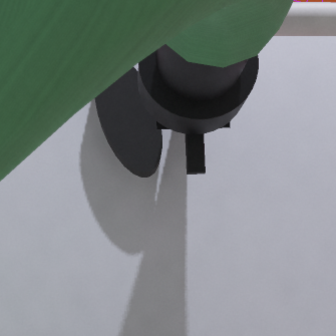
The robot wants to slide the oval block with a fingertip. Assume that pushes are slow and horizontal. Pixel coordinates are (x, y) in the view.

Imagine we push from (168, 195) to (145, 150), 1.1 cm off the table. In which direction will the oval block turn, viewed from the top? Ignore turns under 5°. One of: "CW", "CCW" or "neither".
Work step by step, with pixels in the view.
In the view, it goes mostly up.
The center of mass is at (127, 115).
The push's line passes through the center of mass.
Pushing up, through the center of mass, slides it with almost no turn.
Answer: neither
